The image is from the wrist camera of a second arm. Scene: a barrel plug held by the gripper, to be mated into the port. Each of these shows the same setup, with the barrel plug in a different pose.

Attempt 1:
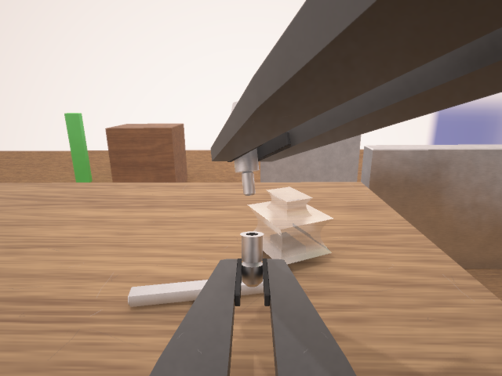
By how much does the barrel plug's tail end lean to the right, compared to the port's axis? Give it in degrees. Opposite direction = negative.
-5.6
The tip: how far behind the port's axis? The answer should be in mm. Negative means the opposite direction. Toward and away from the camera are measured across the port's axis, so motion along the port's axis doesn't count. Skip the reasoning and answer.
-0.7
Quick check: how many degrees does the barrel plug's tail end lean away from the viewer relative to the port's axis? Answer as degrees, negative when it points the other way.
5.0
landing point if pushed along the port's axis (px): (249, 234)
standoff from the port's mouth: 18.0 mm

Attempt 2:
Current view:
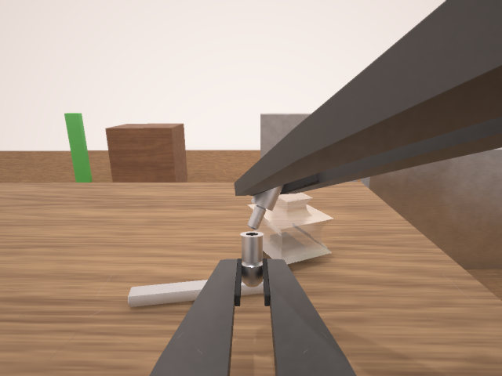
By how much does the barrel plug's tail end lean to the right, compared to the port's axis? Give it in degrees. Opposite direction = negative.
23.6
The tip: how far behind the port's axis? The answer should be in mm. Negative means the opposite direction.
0.0
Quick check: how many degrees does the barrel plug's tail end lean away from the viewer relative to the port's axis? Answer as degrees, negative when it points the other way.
5.6
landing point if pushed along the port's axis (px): (252, 234)
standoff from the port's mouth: 2.8 mm

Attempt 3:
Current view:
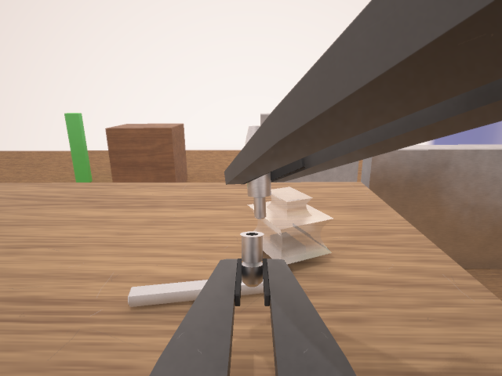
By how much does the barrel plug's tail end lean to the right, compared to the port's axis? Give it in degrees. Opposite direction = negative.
-2.2
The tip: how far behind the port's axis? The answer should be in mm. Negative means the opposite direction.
2.2
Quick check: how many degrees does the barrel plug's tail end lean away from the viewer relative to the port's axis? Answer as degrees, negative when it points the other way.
-4.7
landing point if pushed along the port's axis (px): (260, 233)
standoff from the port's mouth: 7.1 mm

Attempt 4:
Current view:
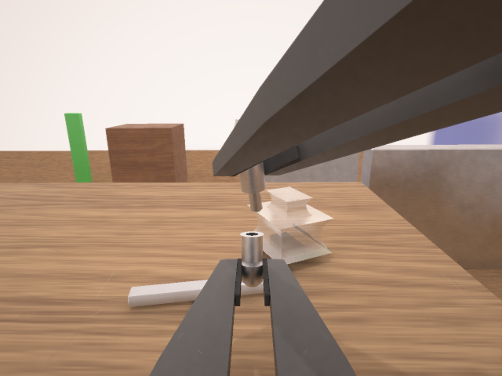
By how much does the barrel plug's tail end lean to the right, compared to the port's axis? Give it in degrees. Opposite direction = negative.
-7.0
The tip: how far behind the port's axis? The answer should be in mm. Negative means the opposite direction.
-1.1
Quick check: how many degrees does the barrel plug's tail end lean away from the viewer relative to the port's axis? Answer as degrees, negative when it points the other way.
-18.2
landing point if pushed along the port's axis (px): (256, 234)
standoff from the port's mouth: 11.3 mm

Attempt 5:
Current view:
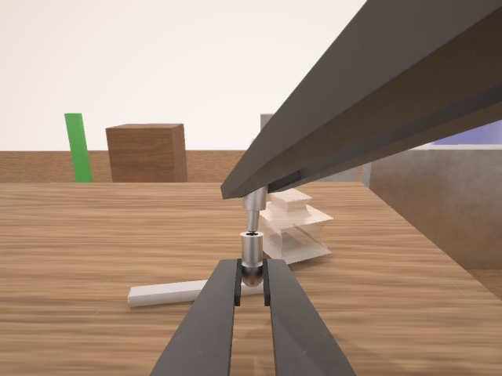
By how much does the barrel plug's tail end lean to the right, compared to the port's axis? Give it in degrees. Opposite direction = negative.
5.3
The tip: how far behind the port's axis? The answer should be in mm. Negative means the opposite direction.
0.1
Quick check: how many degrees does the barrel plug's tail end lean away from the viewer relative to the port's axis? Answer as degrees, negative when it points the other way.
-3.0
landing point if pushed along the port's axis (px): (251, 234)
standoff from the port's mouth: 1.4 mm
